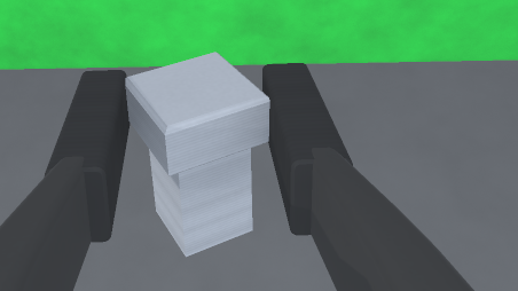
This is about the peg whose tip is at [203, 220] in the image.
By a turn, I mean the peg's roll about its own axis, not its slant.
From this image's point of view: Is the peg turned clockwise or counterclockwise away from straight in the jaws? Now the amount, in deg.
counterclockwise, 25°
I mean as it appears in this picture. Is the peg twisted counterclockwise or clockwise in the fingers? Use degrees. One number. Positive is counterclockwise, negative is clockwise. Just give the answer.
25
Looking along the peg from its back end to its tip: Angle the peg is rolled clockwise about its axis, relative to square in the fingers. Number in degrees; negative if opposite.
-25
